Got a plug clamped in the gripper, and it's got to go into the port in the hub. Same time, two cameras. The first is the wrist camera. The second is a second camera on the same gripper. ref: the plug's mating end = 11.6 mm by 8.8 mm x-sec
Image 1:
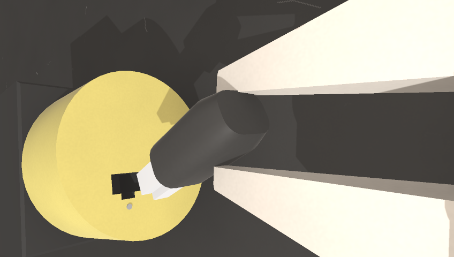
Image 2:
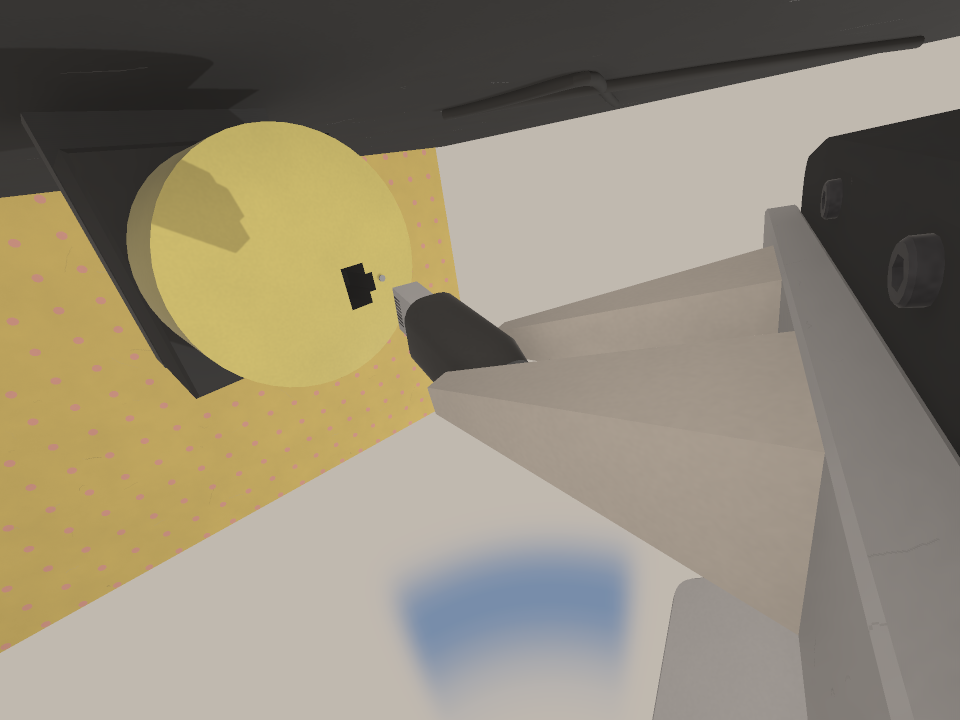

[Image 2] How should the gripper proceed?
Swing the plug's rear end 16° toward the top of the picture and 11° away from the viewer, pivoting on its leading end. Shift the plug 2.3 mm toward the top of the picture and 2.4 mm toward the viewer. Then guide it straight in.
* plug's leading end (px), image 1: (156, 181)
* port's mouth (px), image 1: (127, 182)
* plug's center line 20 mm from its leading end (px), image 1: (188, 156)
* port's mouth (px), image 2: (357, 286)
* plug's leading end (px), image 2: (407, 305)
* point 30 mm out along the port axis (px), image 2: (424, 298)
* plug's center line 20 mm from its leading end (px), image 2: (443, 337)
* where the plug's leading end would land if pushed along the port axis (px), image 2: (363, 295)
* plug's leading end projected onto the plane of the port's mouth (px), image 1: (119, 186)
